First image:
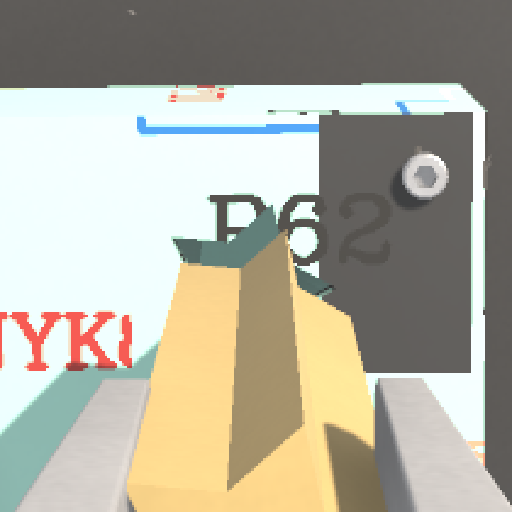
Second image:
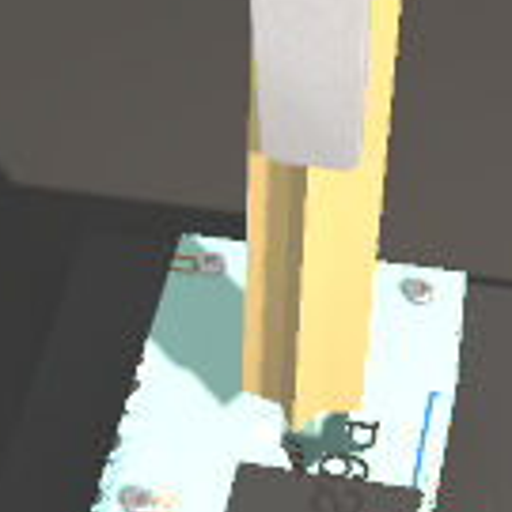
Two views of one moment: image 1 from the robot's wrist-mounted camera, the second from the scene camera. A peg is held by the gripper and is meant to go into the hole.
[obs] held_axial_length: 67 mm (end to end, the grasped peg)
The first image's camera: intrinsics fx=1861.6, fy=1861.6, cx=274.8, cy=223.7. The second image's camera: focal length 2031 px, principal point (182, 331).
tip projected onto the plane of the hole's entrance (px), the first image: (257, 292)
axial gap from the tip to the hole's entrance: 9.6 mm
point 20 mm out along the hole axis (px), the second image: (310, 324)
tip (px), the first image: (256, 316)
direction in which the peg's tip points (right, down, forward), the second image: [0.01, 0.66, 0.75]

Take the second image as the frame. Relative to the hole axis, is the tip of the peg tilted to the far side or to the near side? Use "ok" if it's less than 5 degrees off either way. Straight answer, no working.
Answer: ok

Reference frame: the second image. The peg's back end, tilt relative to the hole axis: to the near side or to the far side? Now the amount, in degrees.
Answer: 0 degrees

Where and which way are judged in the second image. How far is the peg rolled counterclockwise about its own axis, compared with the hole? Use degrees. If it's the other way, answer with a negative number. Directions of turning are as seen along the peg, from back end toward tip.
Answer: 0
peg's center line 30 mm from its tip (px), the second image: (315, 216)

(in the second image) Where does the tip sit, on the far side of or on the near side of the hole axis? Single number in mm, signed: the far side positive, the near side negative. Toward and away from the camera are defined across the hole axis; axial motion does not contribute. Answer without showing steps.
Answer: -1.0

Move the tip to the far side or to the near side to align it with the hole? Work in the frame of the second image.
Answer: far side
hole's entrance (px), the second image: (309, 429)
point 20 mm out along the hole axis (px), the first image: (242, 342)
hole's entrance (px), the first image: (245, 289)
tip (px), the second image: (305, 387)
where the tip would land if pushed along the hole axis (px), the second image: (305, 435)

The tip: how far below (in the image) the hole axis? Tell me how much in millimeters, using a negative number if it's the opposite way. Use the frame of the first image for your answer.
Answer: +0.3
